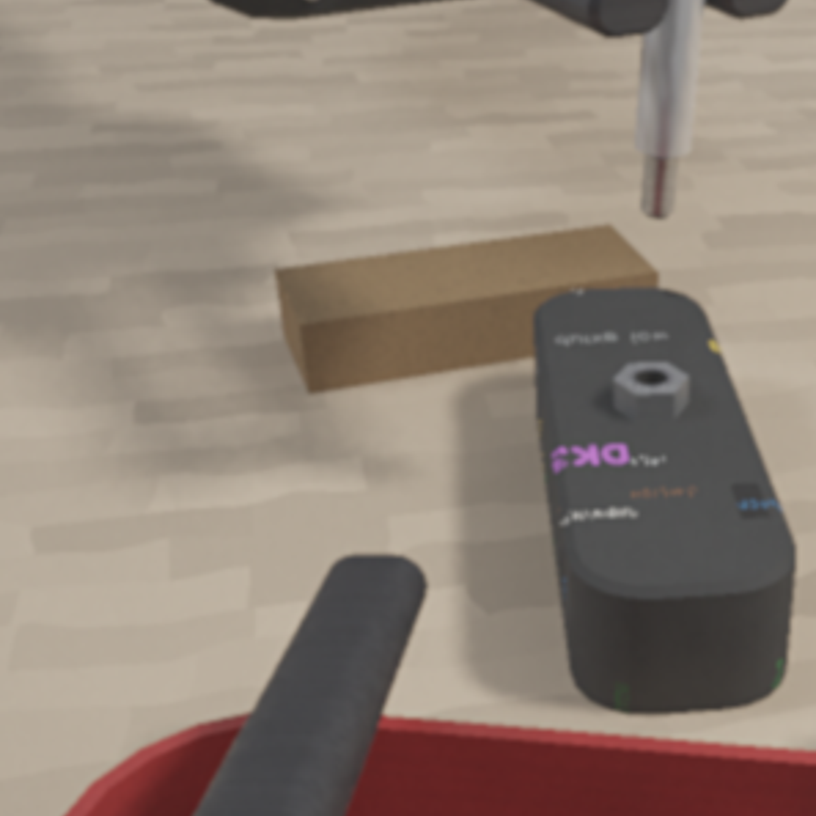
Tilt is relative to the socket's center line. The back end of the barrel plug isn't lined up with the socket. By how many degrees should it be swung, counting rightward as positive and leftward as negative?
-3°
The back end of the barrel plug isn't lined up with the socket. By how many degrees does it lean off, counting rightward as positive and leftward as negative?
+3°
